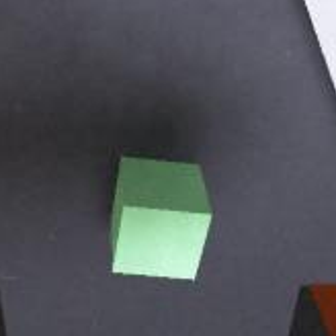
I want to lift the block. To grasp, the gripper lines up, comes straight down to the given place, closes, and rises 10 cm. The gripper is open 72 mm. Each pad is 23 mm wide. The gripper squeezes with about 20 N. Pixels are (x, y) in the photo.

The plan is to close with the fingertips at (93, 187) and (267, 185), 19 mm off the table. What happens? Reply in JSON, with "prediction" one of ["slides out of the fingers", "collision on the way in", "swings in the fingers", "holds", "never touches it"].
{"prediction": "holds"}
